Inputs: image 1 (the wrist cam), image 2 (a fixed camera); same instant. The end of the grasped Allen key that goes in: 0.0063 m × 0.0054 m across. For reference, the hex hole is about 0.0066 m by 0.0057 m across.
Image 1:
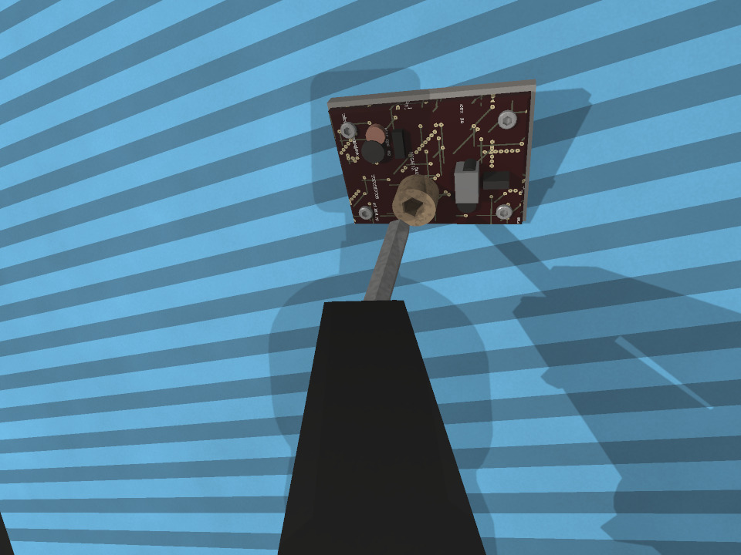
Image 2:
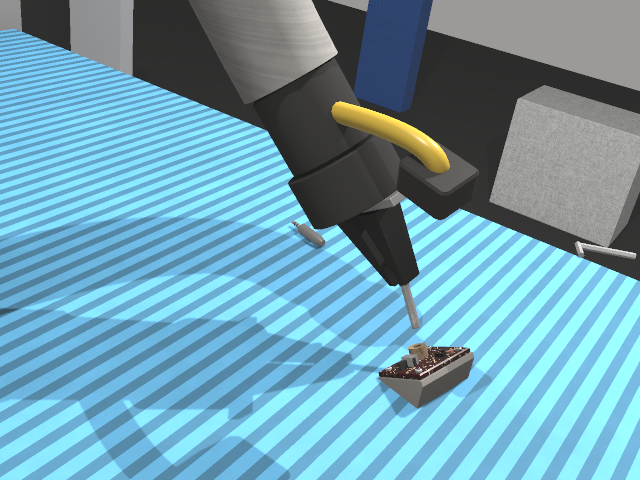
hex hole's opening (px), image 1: (413, 208)
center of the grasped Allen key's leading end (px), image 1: (399, 227)
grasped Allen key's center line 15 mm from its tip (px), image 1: (388, 264)
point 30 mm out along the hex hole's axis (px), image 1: (393, 275)
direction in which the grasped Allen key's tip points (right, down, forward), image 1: [0.24, -0.69, 0.68]
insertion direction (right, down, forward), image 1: [0.24, -0.66, 0.71]
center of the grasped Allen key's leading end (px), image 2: (416, 327)
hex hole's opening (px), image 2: (416, 345)
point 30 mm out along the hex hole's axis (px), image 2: (407, 306)
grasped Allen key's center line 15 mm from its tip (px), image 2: (411, 307)
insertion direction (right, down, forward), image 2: [0.24, 0.97, 0.09]
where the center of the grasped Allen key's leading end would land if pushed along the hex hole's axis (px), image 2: (420, 345)
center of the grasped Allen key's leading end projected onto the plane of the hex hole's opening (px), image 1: (408, 201)
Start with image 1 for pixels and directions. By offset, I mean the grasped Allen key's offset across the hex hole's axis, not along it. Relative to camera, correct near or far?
Far
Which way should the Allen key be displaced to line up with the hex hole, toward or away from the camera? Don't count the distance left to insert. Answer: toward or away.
away
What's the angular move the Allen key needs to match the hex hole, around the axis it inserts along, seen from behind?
12 degrees counterclockwise
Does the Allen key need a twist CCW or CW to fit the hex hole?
It needs a 12° twist CCW.
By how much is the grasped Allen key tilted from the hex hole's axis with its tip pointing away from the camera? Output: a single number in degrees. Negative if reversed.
-2
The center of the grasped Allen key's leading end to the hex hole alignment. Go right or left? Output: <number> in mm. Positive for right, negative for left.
+2.2
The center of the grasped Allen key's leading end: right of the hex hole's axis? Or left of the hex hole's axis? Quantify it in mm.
2.2 mm left
